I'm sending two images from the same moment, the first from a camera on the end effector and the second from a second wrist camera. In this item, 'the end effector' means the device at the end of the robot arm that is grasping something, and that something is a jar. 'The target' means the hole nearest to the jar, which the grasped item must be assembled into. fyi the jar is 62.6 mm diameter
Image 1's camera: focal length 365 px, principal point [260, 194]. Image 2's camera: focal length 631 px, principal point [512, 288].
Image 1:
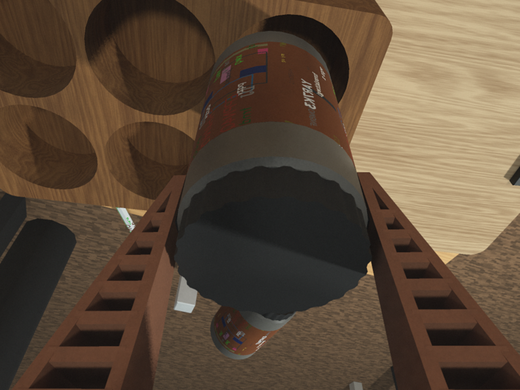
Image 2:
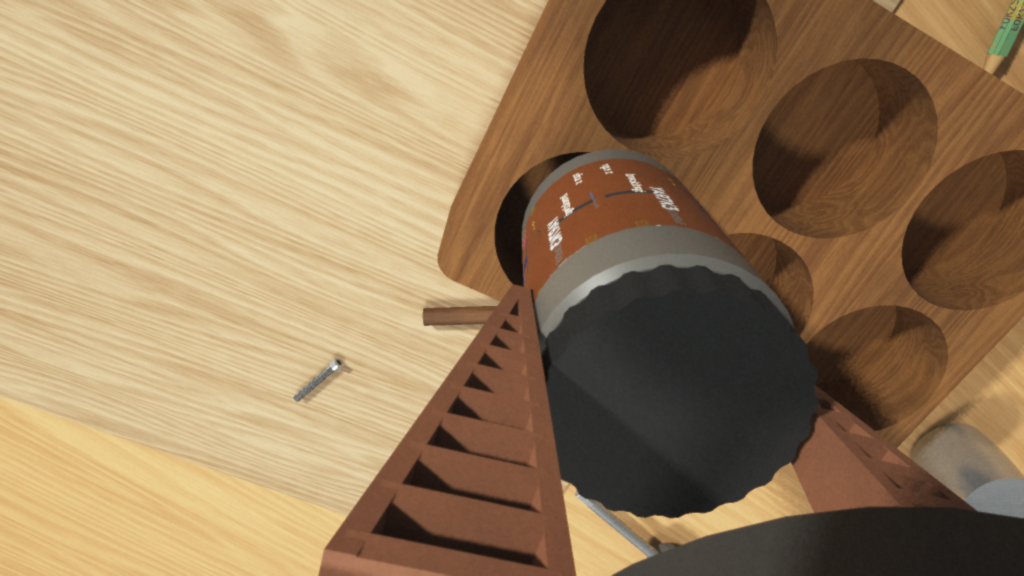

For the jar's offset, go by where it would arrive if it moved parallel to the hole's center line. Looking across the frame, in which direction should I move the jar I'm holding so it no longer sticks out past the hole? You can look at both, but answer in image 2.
To the left.
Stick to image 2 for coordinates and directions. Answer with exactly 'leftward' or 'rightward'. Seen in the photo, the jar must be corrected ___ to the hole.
leftward
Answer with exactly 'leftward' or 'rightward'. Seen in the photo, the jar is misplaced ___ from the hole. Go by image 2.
rightward
